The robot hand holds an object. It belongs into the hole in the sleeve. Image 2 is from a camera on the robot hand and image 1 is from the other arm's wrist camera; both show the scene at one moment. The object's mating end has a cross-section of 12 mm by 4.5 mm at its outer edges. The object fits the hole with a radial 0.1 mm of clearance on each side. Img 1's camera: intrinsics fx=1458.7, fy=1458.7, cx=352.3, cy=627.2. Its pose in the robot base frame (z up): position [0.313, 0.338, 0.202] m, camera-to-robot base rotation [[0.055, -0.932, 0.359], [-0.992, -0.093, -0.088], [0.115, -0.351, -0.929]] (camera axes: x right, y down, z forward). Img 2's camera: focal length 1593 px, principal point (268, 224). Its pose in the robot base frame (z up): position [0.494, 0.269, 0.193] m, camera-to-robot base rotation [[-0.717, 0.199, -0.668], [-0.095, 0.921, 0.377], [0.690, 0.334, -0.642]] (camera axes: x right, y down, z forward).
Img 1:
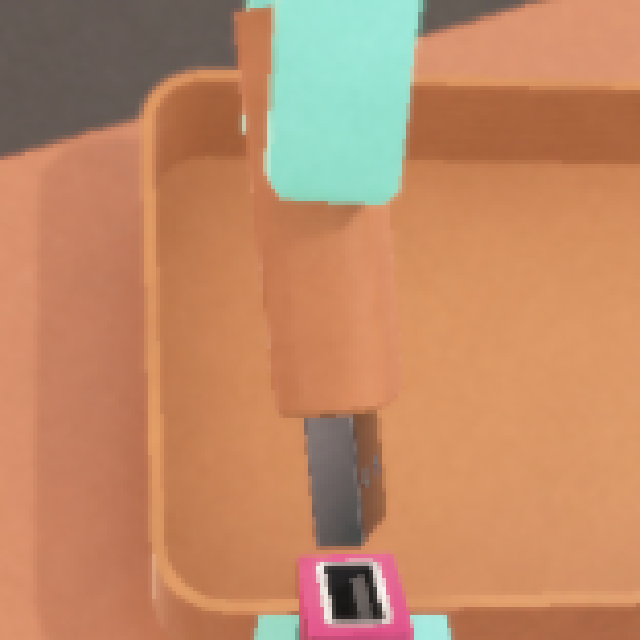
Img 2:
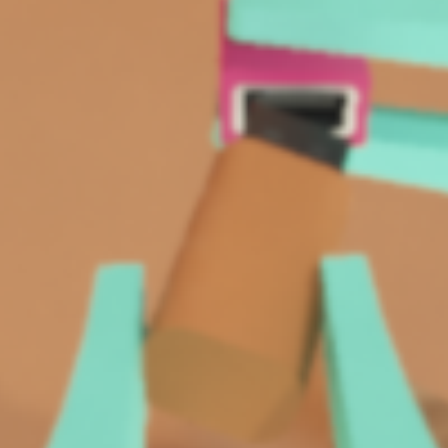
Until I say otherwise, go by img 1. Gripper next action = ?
Swing the object's rear end 5 degrees to the right and 11 degrees toward the viewer, pivoting on its tip. Roll it 16 degrees anticlockwise, as seen from its rear end. Then slide it straight in.
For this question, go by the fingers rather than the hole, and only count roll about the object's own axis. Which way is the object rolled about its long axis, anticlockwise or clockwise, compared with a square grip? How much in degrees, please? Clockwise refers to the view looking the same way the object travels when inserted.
20 degrees clockwise
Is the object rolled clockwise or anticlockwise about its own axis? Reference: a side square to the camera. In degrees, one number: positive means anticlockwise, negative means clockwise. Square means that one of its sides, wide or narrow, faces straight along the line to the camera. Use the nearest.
-13
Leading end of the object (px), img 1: (352, 532)
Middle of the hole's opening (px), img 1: (353, 592)
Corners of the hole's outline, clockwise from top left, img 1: (323, 565), (371, 563), (385, 620), (333, 623)
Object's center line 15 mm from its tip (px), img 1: (337, 371)
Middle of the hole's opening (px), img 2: (294, 110)
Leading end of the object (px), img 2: (297, 134)
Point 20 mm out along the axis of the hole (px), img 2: (304, 192)
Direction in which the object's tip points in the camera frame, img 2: [0.17, -0.54, 0.82]
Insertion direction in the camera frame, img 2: [-0.03, -0.49, 0.87]
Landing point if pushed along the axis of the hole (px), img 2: (294, 110)
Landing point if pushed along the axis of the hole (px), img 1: (352, 592)
